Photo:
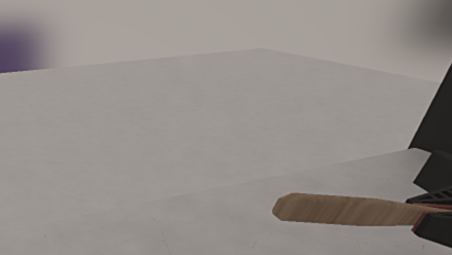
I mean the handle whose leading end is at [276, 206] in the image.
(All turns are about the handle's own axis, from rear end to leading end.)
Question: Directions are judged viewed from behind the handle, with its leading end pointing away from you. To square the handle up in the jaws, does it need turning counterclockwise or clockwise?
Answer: clockwise
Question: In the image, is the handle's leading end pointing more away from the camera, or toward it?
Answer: toward
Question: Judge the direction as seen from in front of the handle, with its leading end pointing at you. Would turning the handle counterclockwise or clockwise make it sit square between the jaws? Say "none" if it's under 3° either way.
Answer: counterclockwise
